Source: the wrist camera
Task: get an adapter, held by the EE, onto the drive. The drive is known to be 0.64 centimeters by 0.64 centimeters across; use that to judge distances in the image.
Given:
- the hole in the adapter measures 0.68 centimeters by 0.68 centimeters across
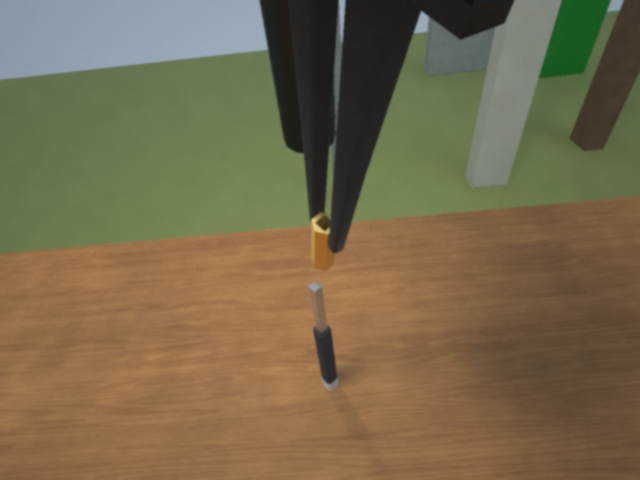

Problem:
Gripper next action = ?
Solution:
Tilt the adapter's top 5° left and 17° away from the camera, pivoting on its lower end. Twist it 3° clockwise, as seen from its top. Move the adapter 6.6 mm left and 6.8 mm away from the camera. Then slide it straight on.
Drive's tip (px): [315, 285]
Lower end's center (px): [322, 261]
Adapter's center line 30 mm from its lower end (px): [324, 233]
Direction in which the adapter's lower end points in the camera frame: [-0.02, 0.52, 0.86]
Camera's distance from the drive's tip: 23.4 cm
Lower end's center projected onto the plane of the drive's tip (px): [326, 291]
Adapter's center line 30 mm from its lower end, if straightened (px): [317, 221]
